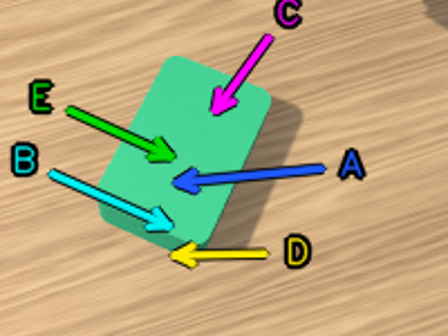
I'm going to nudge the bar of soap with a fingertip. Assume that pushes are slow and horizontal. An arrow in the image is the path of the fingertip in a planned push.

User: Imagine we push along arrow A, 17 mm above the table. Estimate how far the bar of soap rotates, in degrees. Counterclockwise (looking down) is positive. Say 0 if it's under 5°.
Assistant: -30
